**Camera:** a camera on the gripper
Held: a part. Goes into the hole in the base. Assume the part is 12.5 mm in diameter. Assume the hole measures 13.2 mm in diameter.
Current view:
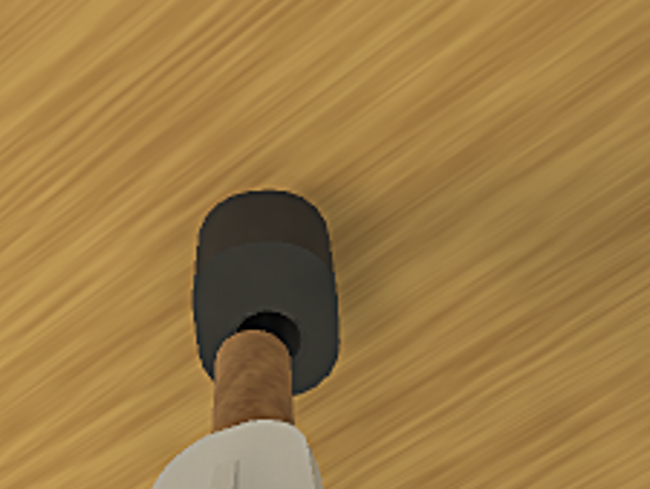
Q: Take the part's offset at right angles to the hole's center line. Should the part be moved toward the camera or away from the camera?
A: away from the camera

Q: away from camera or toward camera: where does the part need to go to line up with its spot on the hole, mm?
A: away from camera, 14.4 mm

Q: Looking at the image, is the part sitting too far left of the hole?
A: Yes

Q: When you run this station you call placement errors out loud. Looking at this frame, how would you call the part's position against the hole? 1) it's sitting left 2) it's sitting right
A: 1

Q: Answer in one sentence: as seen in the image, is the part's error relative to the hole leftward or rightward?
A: Its error is leftward.
